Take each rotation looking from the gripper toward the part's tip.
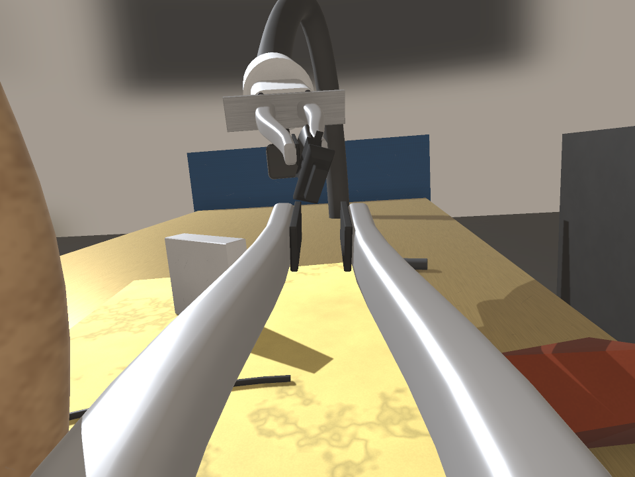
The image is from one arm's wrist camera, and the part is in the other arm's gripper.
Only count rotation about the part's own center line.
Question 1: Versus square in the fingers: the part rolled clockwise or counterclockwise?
counterclockwise

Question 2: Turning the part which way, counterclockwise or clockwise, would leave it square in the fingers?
clockwise
